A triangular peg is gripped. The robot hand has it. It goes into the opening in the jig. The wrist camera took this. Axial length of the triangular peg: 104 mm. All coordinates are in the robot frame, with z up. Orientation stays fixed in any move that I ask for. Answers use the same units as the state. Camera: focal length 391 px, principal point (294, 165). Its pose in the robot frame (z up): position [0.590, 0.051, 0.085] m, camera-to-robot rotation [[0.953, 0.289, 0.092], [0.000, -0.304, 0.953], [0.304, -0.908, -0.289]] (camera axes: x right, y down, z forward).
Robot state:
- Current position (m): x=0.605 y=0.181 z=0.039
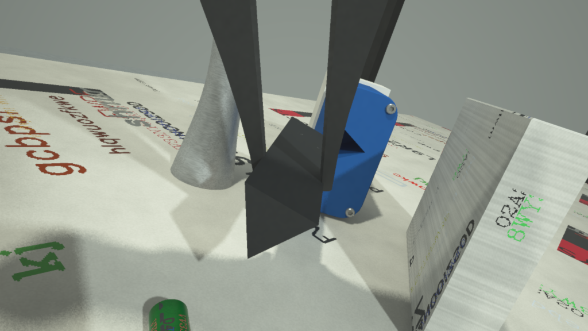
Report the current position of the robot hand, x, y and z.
x=0.605 y=0.181 z=0.039
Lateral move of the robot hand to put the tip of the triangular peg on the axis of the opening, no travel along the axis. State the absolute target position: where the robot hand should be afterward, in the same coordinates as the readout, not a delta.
x=0.626 y=0.181 z=0.040
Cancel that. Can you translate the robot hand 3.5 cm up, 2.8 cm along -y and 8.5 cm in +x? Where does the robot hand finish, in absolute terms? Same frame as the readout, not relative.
x=0.690 y=0.153 z=0.074
